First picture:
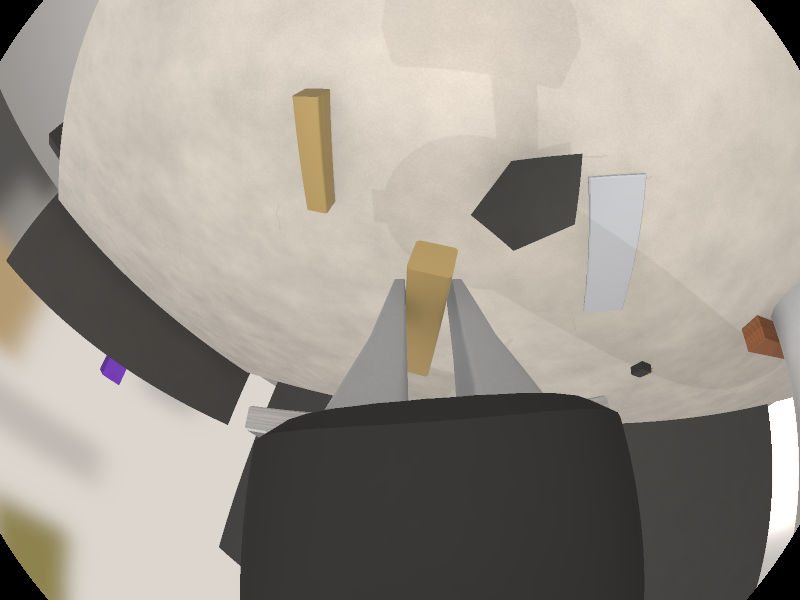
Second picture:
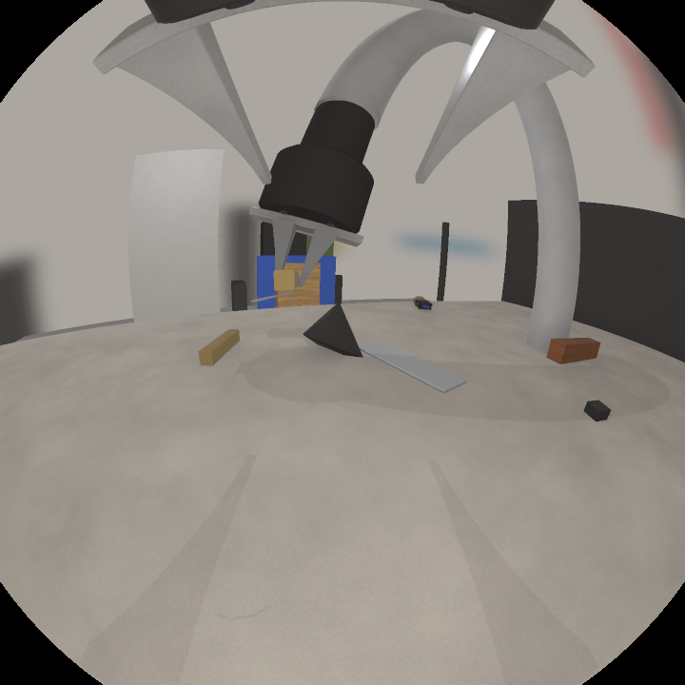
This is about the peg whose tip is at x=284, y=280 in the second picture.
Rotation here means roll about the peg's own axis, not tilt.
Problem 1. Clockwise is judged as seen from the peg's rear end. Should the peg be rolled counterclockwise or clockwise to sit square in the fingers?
counterclockwise
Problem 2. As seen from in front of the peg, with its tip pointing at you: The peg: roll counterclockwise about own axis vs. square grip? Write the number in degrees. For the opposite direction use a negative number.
16.5
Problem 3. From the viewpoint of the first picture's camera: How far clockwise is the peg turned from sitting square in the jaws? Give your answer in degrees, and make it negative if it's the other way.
16.5
